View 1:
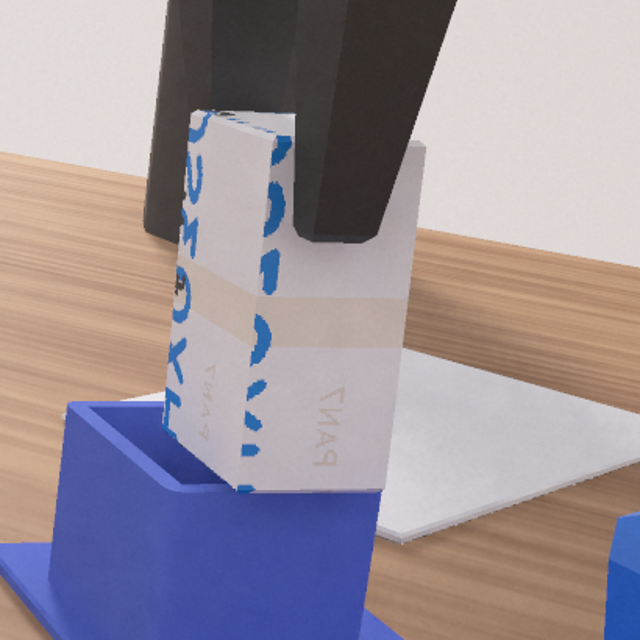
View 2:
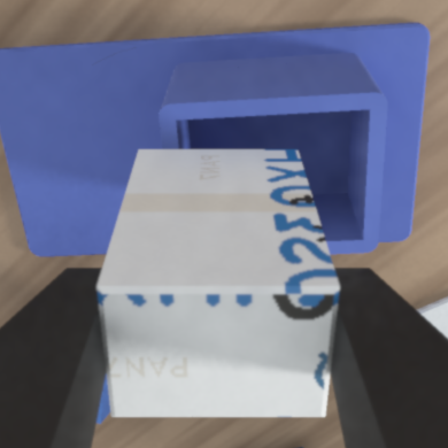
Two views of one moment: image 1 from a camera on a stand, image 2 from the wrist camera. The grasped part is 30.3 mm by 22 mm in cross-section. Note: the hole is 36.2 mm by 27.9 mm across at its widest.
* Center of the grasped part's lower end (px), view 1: (268, 461)
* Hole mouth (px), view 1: (217, 442)
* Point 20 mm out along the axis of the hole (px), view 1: (234, 314)
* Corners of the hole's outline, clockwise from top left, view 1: (88, 406), (248, 406), (359, 481), (181, 484)
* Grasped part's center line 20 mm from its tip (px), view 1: (282, 328)
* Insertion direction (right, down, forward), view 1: [-0.09, 0.97, 0.24]
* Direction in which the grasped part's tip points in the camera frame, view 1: [-0.06, 0.97, 0.22]
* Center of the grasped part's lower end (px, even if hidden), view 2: (218, 199)
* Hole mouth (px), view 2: (273, 182)
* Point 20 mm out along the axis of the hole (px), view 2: (279, 232)
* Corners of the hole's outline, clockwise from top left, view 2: (175, 120), (370, 109), (363, 239), (189, 247)
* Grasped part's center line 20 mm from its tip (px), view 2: (218, 249)
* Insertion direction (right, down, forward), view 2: [0.03, -0.50, 0.86]
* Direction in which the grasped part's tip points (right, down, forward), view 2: [0.00, -0.48, 0.88]
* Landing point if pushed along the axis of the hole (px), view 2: (218, 198)
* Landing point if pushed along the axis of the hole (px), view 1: (267, 466)

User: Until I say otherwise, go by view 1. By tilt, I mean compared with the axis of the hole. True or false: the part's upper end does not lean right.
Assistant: true

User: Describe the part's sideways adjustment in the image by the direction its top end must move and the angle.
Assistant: Right, 1.8°

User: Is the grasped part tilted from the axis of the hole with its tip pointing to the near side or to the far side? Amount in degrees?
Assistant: 1.1 degrees to the near side

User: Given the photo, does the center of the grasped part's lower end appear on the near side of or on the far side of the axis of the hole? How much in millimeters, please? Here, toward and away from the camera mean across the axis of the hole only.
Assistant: 8.6 mm to the near side

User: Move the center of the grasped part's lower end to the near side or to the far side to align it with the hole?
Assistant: Far side

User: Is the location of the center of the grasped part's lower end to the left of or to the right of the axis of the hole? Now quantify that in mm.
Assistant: 7.7 mm right

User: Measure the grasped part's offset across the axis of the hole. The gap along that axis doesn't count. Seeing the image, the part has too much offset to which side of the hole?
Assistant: The right

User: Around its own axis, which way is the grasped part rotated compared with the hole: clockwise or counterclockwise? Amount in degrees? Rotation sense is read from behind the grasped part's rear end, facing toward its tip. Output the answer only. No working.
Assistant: 3.8 degrees clockwise

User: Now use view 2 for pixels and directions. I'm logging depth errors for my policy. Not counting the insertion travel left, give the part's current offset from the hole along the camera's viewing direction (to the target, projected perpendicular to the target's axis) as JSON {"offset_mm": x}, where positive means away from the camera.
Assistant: {"offset_mm": 3.1}

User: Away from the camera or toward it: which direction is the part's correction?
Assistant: Toward the camera.
